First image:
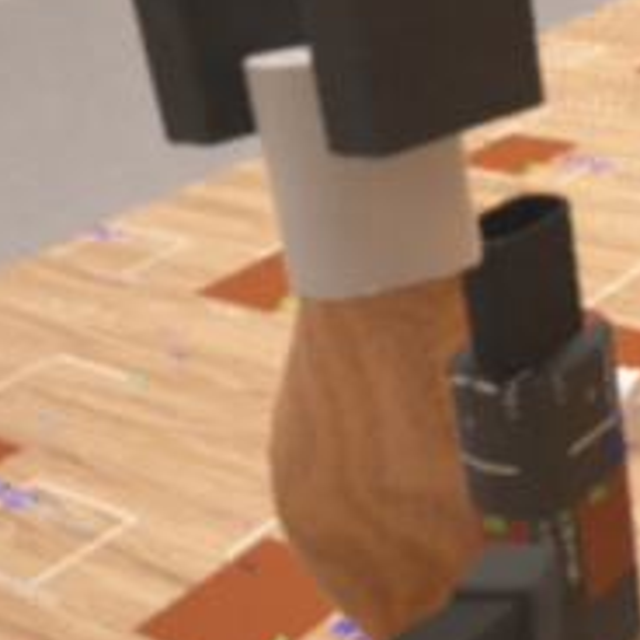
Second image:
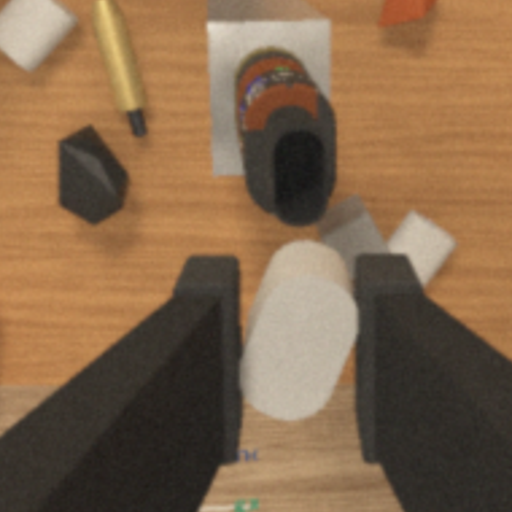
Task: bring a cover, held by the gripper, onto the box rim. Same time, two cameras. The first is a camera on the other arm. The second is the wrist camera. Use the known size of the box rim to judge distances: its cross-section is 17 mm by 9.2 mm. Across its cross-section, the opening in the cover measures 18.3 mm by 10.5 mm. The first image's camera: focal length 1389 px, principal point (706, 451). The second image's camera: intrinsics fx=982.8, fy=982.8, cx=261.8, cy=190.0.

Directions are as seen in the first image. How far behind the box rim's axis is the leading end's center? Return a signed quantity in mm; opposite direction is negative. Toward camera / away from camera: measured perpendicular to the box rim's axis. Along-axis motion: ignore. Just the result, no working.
-15

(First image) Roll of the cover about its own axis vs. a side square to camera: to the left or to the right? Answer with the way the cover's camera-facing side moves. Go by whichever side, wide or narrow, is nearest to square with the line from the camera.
Right

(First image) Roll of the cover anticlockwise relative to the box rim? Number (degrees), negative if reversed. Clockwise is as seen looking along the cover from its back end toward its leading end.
-23.0

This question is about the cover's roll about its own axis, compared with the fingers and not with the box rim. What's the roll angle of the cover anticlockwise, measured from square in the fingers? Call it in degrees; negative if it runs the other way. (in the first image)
-23.0

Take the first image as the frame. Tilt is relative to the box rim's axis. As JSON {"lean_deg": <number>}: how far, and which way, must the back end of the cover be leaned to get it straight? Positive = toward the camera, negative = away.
{"lean_deg": 7.7}
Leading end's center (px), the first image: (387, 272)
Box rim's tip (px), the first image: (512, 216)
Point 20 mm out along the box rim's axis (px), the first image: (489, 52)
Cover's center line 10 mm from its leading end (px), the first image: (372, 182)
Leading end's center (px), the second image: (297, 303)
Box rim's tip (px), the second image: (299, 176)
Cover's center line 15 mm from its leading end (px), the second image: (297, 329)
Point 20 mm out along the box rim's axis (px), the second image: (312, 210)
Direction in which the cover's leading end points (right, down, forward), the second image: [0.03, -0.15, 0.99]
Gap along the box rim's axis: 1 mm
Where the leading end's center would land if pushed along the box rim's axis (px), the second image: (296, 300)
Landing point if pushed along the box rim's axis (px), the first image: (389, 282)

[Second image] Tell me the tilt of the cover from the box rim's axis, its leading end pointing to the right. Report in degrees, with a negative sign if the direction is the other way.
3.0

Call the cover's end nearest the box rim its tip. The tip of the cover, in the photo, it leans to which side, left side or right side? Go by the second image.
right
